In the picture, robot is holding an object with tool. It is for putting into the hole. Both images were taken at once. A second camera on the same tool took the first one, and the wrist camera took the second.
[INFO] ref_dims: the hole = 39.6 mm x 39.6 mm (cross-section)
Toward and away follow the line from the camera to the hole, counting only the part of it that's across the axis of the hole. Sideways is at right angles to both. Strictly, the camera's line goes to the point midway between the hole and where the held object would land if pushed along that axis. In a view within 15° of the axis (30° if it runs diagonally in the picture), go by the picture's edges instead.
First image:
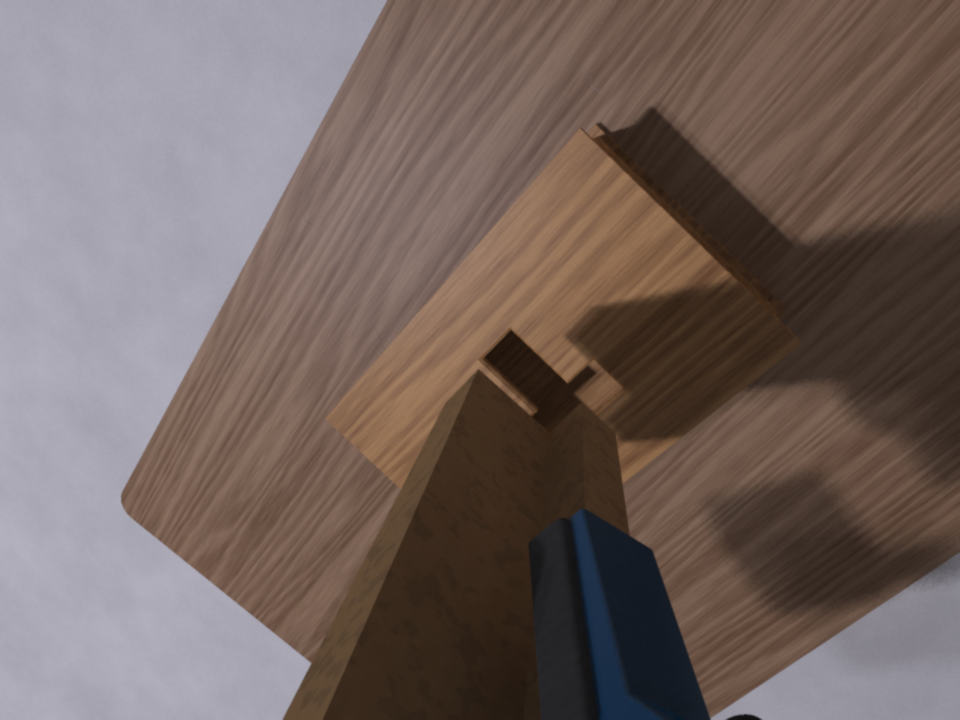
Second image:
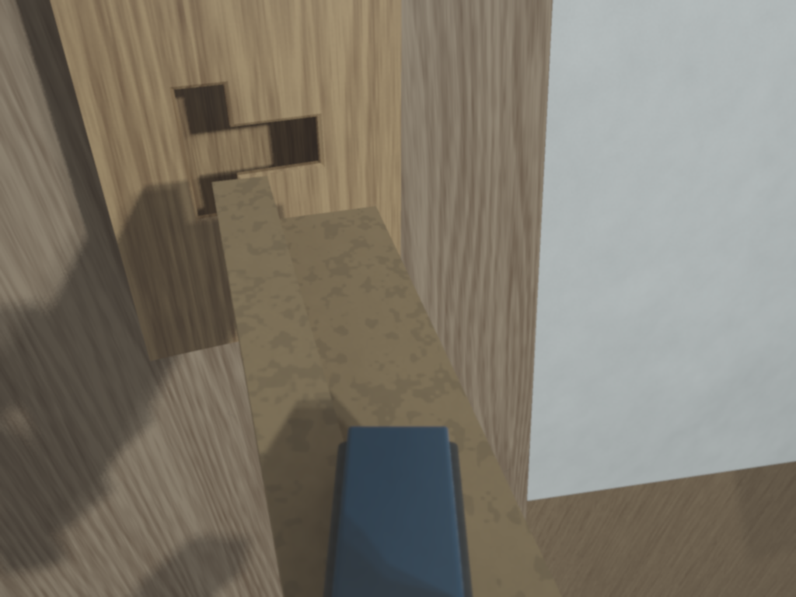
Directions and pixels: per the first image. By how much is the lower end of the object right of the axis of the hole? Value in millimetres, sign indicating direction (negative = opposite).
0.1
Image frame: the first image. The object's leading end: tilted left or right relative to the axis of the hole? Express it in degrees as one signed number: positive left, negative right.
6
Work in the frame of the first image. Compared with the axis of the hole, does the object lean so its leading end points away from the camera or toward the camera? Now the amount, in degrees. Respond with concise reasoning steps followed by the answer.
If it were straight, the object would be seen about 30° from end-on
It's seen about 23° from end-on
Its back end leans 30 - 23 = 7° toward the camera, so its leading end points away from the camera
Answer: away, 7°
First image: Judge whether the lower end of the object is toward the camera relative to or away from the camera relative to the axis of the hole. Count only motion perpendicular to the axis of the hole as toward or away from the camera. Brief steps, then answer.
The first image: leading end at (513, 432), hole at (538, 386)
The second image: leading end at (301, 238), hole at (255, 150)
Let g be the gap along the axis, d the offset away from the first image's camera, and s the offset to the right in the first image
s ≈ 0.1 mm
In the first image it looks 14.3 mm out along the axis: 0.43 g + 0.9 d = 14.3
In the second image it looks 23.8 mm out along the axis: 0.39 g - 0.92 d - 0.05 s = 23.8
Solving: g = 46.3 mm, d = -6.2 mm
Answer: toward
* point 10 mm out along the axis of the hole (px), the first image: (532, 397)
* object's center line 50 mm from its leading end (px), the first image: (493, 528)
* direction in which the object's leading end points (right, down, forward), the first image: [0.13, -0.29, 0.95]
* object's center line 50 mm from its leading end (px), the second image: (349, 390)
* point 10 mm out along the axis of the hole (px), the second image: (262, 162)
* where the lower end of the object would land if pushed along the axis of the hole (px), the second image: (263, 168)
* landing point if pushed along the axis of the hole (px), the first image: (547, 371)
